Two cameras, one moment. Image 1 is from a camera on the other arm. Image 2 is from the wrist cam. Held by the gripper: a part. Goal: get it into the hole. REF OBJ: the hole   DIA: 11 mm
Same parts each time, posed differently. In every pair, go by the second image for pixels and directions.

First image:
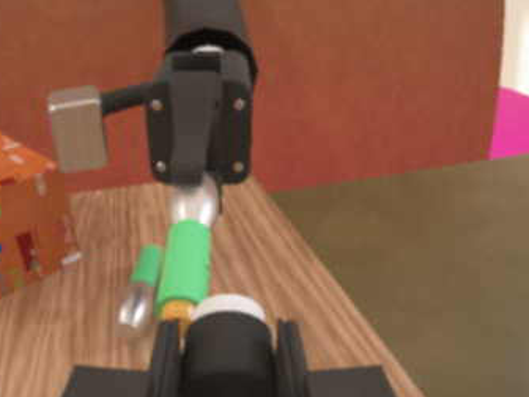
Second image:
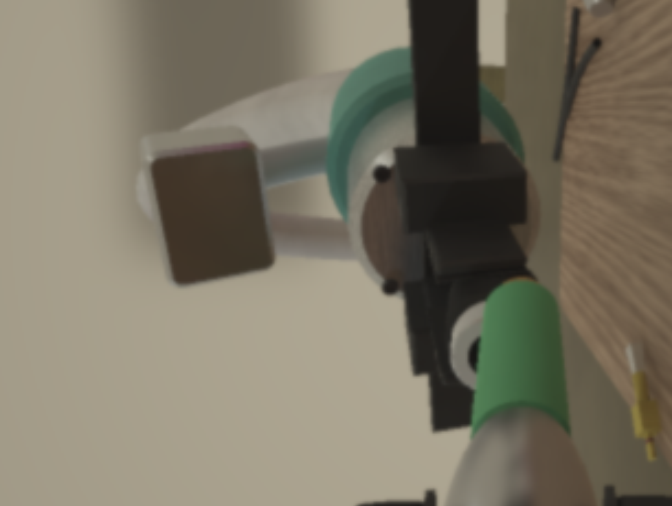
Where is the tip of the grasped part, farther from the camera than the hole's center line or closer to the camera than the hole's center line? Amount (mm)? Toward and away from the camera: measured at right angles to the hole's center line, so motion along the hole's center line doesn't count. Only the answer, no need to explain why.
closer, 12.6 mm

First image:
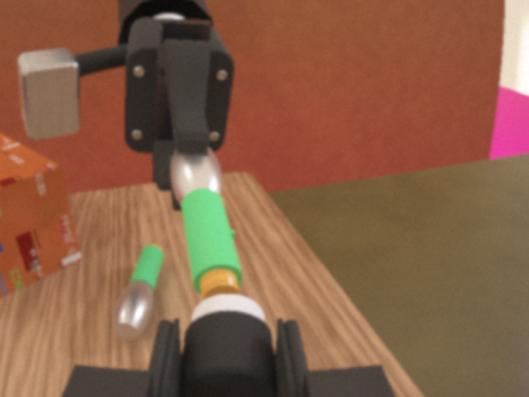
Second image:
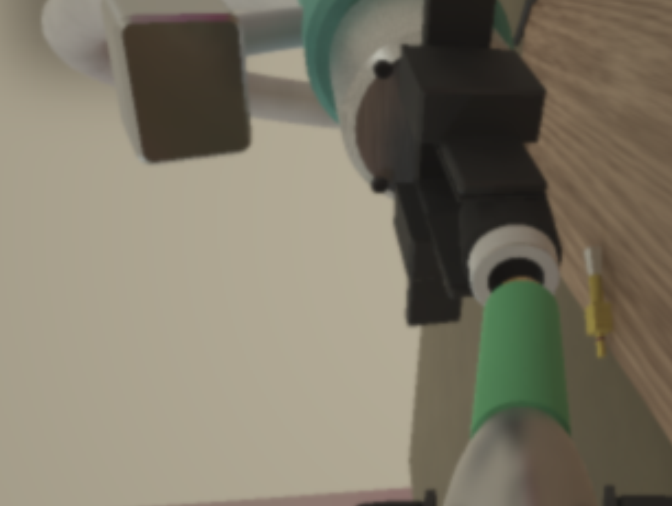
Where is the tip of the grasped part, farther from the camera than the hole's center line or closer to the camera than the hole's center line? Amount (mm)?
closer, 1.8 mm
